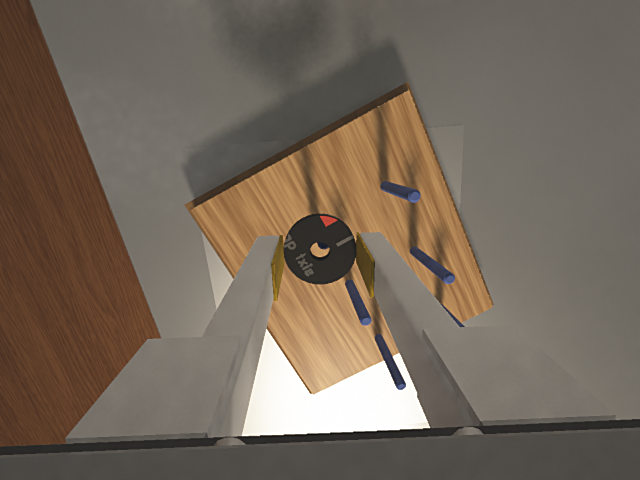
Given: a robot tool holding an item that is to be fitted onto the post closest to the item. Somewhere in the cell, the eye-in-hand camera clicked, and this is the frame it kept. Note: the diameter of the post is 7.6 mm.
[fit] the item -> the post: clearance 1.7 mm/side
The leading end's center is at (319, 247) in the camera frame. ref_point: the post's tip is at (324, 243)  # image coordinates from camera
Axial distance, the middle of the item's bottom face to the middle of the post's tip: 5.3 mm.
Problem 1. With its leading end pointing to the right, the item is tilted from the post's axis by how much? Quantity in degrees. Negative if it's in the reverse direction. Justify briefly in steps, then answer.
Leading end at (319, 247)
10 mm back along its center line: (320, 254)
If it were straight, that would be at (321, 253)
The difference has a component of 1.7 px to the left
At about 1.86 px/mm, that's 1.7 / 1.86 = 0.9 mm
Its back end leans asin(0.9 / 10) = 5° that way, so its leading end points to the right
Answer: 5
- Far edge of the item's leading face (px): (330, 278)
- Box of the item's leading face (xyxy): [284, 213, 355, 279]
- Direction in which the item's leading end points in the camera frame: [0.00, -0.32, 0.95]
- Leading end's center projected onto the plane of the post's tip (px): (319, 245)
